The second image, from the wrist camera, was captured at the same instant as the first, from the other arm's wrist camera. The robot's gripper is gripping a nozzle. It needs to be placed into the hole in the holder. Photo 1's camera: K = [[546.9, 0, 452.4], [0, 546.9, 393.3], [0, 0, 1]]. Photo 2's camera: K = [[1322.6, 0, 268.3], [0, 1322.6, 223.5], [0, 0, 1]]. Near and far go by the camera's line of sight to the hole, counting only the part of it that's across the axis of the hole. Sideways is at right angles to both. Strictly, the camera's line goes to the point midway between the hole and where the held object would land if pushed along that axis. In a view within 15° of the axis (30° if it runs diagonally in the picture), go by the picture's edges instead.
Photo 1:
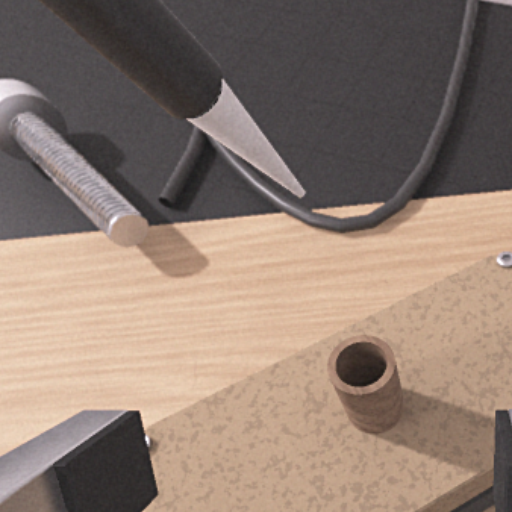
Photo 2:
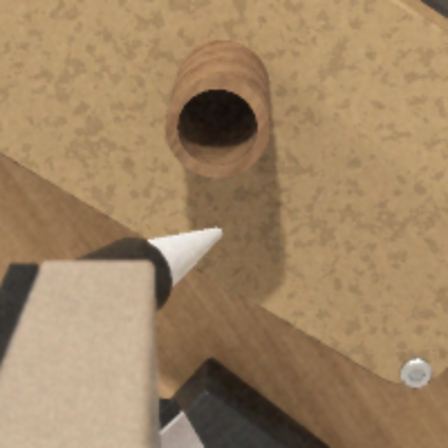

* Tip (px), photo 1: (301, 193)
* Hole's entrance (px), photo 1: (361, 363)
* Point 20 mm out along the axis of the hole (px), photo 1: (345, 317)
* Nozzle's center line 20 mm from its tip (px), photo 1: (214, 108)
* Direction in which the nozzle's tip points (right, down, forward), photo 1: [0.30, 0.20, 0.93]
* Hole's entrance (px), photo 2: (217, 128)
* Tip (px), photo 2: (217, 233)
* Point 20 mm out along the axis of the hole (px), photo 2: (212, 168)
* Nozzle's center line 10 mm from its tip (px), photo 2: (185, 250)
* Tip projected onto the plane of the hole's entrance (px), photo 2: (228, 113)
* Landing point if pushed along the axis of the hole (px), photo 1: (356, 354)

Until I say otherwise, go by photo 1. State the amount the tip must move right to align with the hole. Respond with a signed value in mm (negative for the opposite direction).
0.4

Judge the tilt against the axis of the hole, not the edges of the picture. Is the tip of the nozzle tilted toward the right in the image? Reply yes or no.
yes

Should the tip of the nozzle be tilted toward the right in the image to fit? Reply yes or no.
no

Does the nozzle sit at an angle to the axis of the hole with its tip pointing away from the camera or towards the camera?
Away

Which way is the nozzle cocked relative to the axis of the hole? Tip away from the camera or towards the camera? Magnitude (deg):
7 degrees away

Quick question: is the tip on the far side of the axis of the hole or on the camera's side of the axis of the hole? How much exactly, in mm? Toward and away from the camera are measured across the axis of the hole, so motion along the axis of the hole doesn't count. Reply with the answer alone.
3.0 mm to the far side

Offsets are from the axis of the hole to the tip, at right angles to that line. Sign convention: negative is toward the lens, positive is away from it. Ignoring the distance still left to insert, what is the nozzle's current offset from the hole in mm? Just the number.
3.0

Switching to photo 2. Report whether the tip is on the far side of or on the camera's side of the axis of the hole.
Camera's side

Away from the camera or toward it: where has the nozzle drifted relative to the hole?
Toward it
